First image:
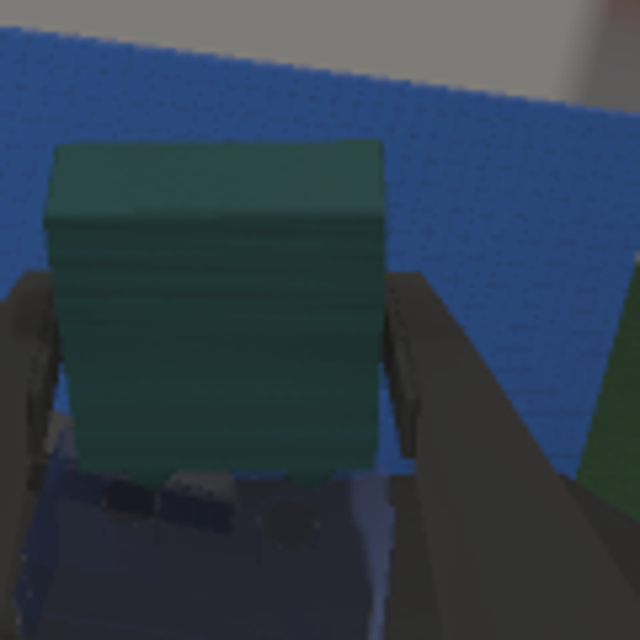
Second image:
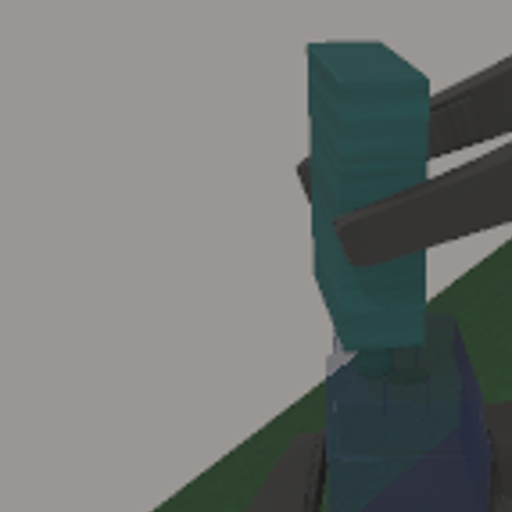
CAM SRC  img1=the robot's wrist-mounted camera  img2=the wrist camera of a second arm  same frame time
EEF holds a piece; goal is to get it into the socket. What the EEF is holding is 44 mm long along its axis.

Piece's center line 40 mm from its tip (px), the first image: (217, 205)
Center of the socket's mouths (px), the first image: (209, 510)
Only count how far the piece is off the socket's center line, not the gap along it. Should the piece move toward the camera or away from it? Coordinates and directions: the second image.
toward
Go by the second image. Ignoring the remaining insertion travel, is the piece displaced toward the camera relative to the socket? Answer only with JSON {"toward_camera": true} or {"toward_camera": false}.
{"toward_camera": false}
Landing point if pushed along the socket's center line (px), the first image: (230, 474)
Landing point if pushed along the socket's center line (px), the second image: (364, 351)
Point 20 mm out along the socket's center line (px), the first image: (210, 389)
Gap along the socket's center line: 0.6 mm
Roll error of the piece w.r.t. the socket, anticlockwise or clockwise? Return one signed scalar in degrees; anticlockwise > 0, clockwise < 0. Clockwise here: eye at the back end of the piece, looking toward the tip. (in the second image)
+8
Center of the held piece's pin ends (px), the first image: (230, 471)
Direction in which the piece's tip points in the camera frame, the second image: [-0.01, 0.90, 0.44]
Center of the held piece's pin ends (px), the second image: (364, 347)
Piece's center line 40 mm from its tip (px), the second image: (362, 85)
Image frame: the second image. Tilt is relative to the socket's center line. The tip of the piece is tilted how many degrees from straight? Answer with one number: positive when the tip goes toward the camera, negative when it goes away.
-2°
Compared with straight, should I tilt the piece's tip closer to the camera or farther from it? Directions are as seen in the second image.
Closer to the camera.
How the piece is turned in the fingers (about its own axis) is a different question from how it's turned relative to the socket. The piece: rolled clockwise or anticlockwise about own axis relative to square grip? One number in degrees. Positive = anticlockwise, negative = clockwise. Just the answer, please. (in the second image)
-1
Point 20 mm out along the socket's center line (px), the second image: (401, 228)
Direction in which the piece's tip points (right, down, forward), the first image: [0.04, 0.74, 0.67]
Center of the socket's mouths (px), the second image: (401, 354)
